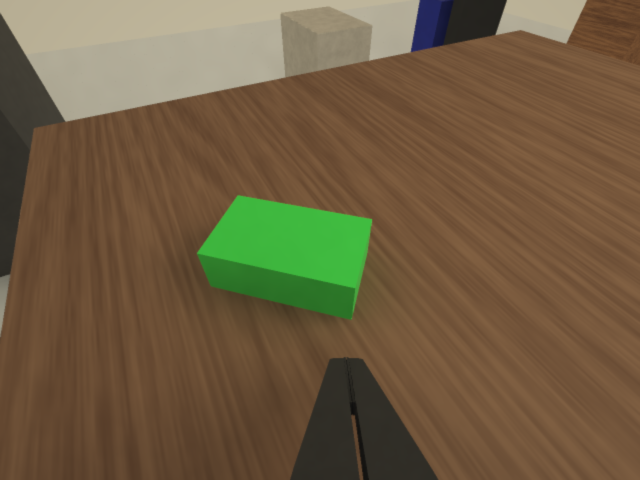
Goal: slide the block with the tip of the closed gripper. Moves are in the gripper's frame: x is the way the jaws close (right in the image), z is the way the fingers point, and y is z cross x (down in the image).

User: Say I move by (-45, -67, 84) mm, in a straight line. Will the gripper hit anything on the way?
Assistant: Yes

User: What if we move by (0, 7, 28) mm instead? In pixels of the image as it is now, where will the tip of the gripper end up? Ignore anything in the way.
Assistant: (342, 347)

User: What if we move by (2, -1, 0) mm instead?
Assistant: (349, 359)
